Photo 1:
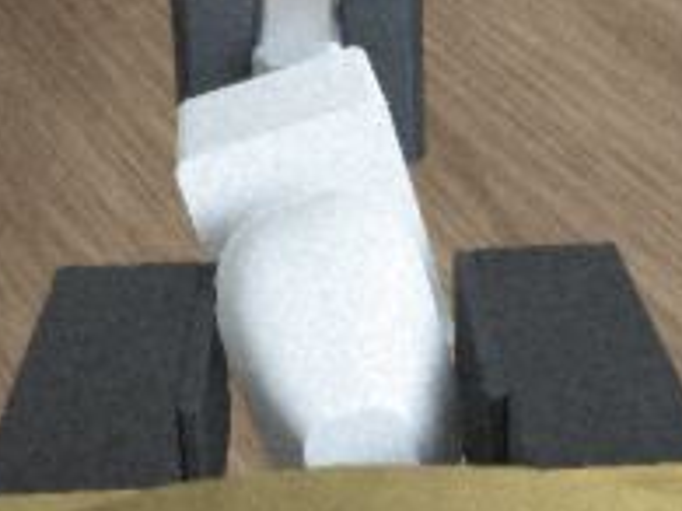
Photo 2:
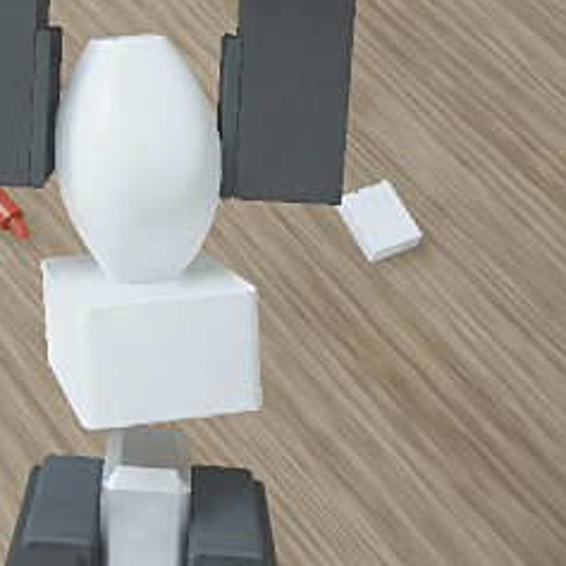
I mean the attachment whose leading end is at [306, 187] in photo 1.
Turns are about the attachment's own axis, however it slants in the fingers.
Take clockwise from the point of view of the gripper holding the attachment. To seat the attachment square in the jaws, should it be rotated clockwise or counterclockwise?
clockwise
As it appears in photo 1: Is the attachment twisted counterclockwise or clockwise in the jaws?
counterclockwise
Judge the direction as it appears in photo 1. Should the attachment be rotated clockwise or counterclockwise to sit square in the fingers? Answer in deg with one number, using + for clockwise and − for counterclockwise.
+14
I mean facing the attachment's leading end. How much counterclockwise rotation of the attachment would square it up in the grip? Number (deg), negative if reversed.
+14
